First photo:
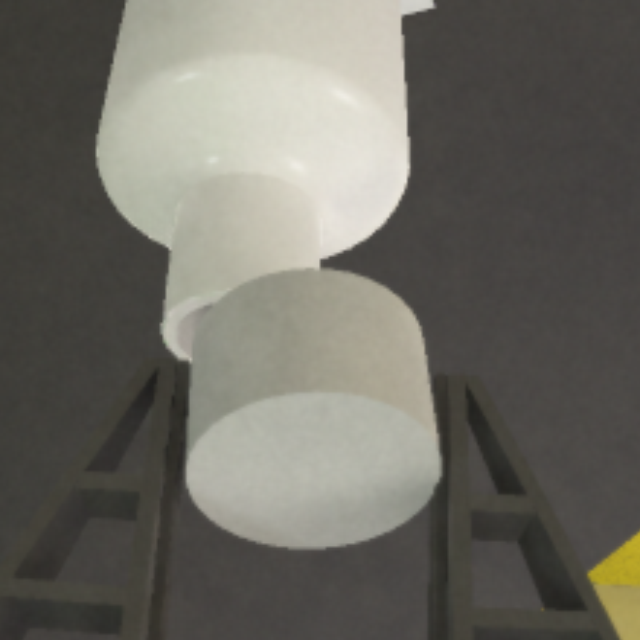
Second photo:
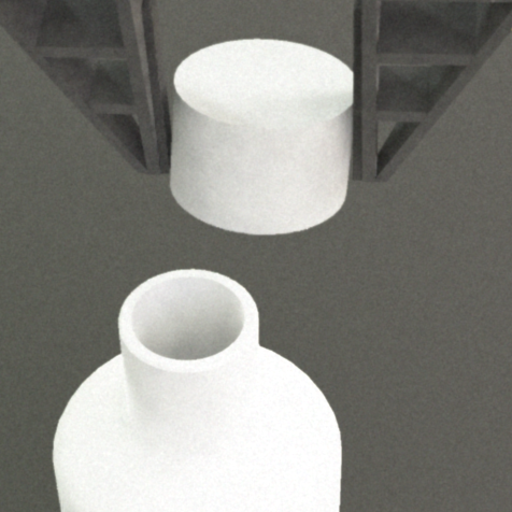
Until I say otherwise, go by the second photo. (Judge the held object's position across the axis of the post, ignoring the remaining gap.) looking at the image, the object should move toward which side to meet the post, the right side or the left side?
the left side
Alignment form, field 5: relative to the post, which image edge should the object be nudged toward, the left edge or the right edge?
Left edge
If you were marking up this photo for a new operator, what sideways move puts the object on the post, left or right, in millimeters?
Left, 9.6 mm
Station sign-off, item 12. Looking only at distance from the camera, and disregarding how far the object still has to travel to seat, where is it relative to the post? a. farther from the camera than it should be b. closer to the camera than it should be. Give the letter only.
a
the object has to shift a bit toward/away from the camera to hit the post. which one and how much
toward, 12.8 mm
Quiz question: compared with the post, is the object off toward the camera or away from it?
Away from it
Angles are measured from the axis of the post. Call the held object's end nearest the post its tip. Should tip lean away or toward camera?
away
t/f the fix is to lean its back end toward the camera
true
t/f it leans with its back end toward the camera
false
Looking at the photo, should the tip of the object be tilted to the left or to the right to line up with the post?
To the right.
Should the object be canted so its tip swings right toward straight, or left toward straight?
Right
